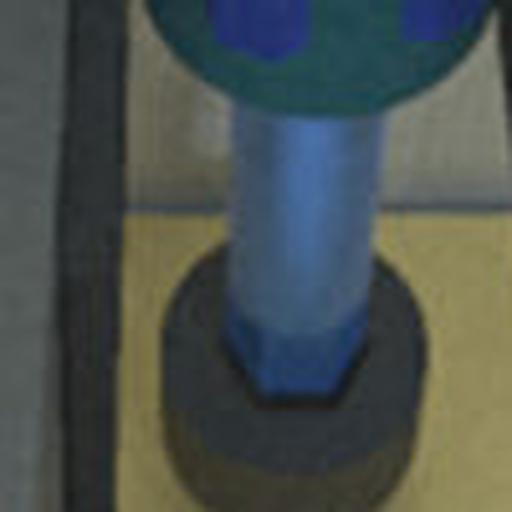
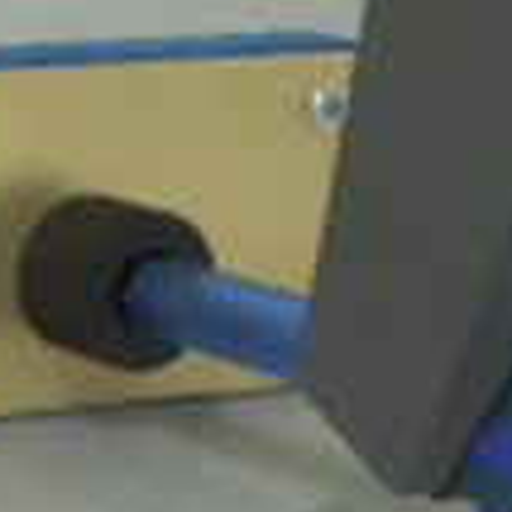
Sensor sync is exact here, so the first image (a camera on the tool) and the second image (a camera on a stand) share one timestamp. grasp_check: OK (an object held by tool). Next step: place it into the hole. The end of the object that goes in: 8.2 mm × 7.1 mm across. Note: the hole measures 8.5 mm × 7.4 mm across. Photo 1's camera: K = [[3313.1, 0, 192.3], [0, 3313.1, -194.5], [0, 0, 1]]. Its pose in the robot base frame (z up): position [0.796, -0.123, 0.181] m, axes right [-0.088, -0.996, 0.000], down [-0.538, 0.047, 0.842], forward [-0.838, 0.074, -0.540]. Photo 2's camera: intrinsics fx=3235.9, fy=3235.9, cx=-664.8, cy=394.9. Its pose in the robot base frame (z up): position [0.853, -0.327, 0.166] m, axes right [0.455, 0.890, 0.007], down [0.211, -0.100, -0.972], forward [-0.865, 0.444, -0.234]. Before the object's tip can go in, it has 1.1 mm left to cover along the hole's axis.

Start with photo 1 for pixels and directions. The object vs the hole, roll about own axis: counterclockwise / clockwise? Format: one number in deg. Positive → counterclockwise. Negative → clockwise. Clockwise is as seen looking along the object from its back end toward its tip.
0
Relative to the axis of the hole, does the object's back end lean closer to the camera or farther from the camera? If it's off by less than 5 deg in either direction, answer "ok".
ok
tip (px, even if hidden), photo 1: (294, 339)
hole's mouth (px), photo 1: (294, 347)
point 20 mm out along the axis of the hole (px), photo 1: (303, 200)
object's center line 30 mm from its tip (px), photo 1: (309, 107)
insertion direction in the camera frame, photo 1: [0.00, 0.54, 0.84]
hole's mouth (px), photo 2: (147, 292)
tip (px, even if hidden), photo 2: (154, 294)
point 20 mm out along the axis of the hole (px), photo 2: (277, 333)
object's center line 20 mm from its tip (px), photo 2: (284, 335)
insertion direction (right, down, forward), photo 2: [-0.38, -0.22, 0.90]
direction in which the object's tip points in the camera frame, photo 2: [-0.38, -0.22, 0.90]
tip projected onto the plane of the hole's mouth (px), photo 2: (147, 292)
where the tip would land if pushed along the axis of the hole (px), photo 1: (294, 347)
